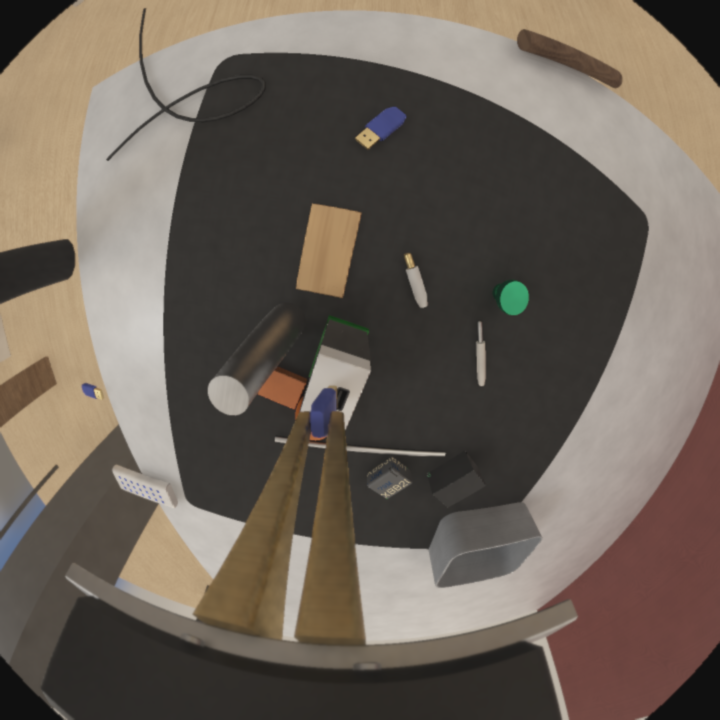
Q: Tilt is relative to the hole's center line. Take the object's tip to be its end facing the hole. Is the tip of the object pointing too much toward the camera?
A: No
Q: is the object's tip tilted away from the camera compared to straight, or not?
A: yes
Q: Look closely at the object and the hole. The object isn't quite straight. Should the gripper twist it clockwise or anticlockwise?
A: clockwise
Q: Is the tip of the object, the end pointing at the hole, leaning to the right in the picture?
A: Yes
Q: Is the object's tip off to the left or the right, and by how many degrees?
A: The right, 6.8°
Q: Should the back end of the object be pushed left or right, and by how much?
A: Right, 6.8°
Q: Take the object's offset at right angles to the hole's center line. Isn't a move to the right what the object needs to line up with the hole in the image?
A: Yes
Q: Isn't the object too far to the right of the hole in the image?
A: No
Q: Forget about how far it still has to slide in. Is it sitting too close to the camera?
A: Yes
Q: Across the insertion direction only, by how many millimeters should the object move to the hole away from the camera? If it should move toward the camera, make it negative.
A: +3 mm
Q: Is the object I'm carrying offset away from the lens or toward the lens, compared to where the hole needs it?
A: It's offset toward the lens.
